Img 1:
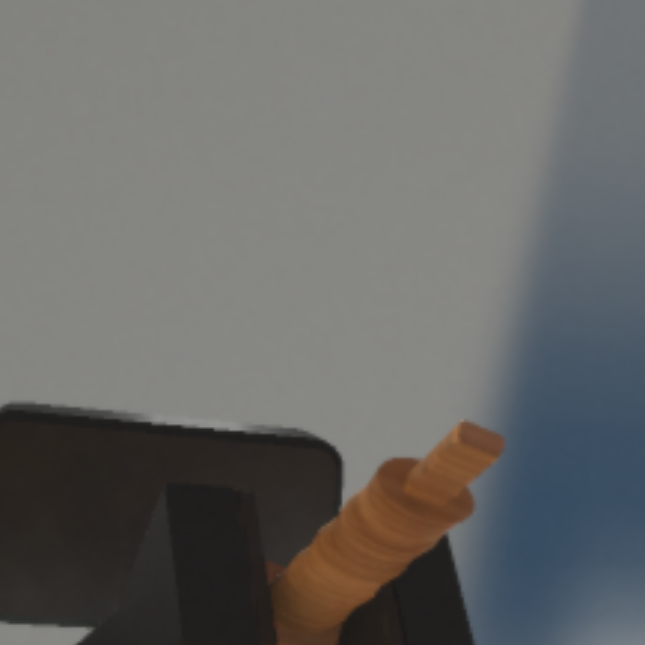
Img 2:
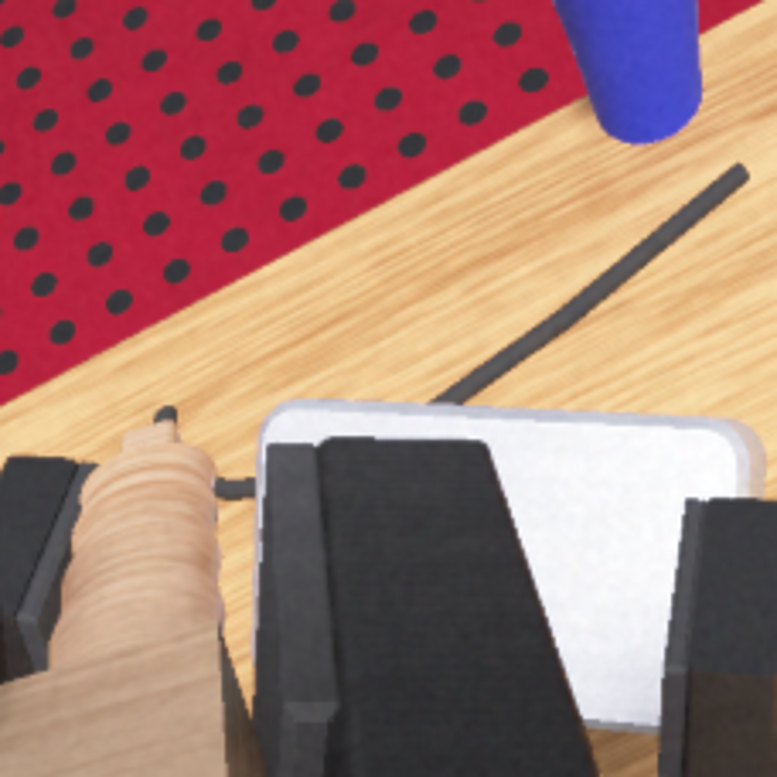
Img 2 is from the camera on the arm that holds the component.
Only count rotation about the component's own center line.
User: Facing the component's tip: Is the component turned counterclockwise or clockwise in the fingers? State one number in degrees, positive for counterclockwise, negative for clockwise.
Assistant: -18
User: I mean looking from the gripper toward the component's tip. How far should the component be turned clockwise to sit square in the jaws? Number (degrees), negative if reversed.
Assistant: 18
